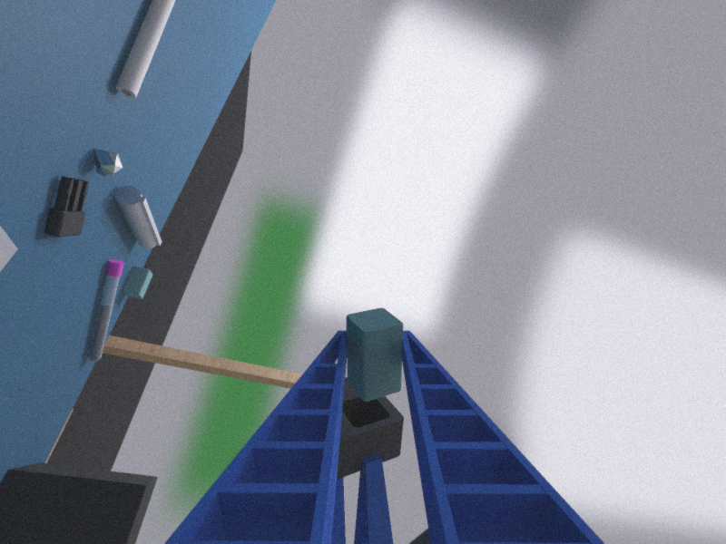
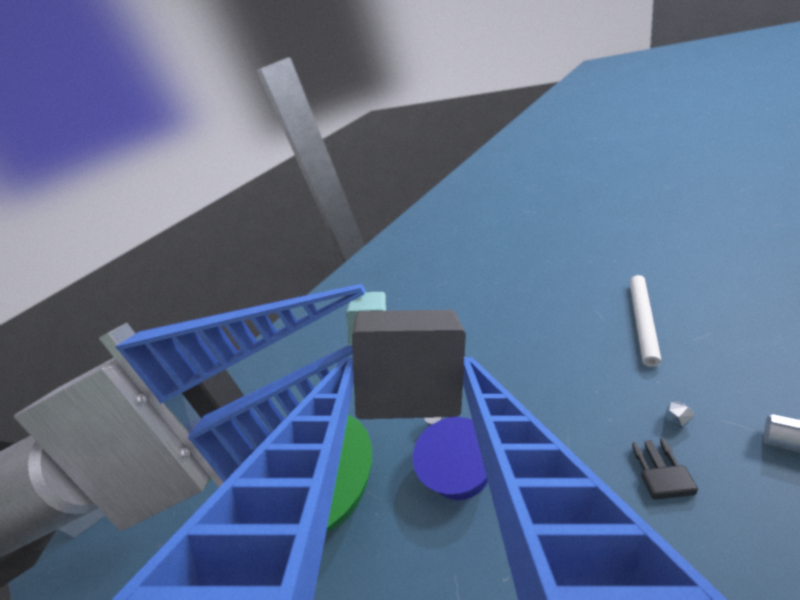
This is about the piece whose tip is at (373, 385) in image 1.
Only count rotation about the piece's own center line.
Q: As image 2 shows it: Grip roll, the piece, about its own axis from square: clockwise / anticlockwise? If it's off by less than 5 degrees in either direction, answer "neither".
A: clockwise
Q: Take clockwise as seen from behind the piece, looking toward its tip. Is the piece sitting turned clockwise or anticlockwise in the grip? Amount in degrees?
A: 25.8 degrees anticlockwise
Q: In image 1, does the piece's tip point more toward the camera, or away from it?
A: away
